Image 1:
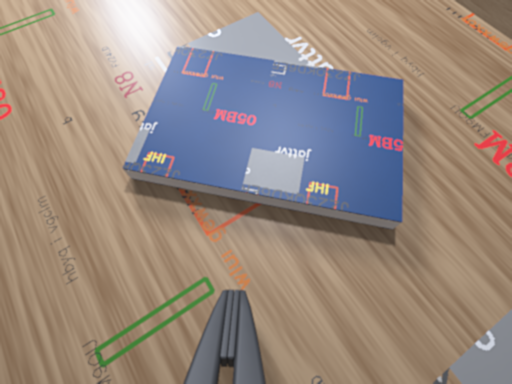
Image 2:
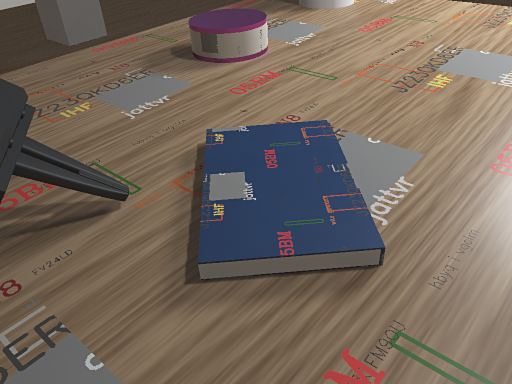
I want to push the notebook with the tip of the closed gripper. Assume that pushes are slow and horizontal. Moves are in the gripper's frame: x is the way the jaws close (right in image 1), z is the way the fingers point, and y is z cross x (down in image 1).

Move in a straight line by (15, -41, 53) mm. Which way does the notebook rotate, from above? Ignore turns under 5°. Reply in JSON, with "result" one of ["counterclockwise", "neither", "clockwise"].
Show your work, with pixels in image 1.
The push goes from (234, 293) to (269, 158).
In image 1, it goes mostly up.
The center of mass is at (272, 127).
The push's line passes through the center of mass.
Pushing up, through the center of mass, slides it with almost no turn.
Answer: {"result": "neither"}

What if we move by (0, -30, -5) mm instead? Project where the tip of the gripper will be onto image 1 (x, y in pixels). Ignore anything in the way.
(231, 245)

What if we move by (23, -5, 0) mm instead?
(289, 285)
